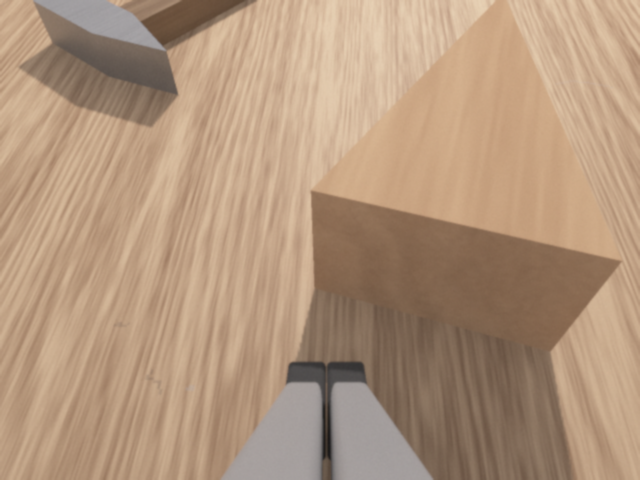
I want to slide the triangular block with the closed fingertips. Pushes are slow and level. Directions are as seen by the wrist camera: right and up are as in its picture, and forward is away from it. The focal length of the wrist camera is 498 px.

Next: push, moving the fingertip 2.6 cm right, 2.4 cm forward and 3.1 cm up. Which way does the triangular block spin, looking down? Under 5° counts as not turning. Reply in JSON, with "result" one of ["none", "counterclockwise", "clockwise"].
{"result": "none"}

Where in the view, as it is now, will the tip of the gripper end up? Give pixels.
(415, 258)

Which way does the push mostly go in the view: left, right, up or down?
up

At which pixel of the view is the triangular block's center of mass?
(460, 178)

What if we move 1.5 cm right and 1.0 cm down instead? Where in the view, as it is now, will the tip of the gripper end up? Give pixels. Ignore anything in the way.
(390, 430)

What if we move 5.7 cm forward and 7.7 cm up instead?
(324, 124)
